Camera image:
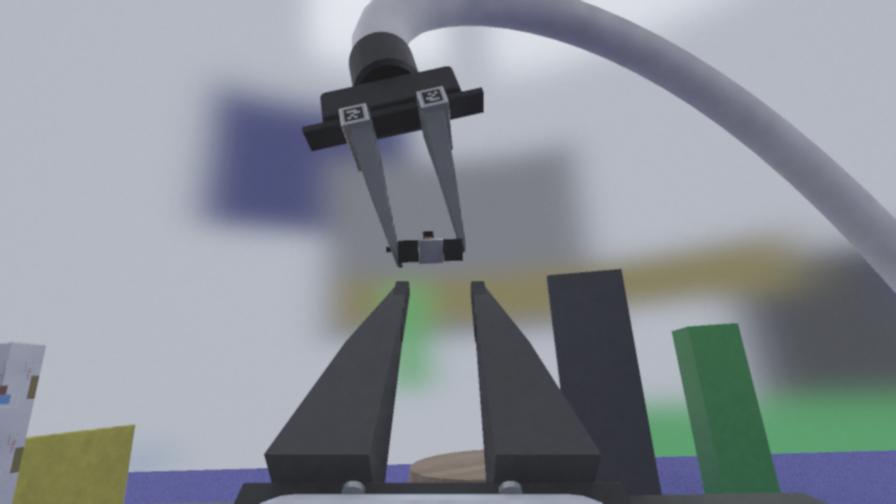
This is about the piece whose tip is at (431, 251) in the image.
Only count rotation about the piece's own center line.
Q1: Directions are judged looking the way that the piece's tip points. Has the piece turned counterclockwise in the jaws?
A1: yes
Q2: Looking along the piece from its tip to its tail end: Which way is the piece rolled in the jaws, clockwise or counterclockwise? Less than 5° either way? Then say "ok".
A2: clockwise
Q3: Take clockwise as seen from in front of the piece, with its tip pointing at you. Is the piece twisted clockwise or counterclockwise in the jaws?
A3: clockwise
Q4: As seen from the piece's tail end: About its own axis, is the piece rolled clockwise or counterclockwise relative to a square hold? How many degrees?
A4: counterclockwise, 12°
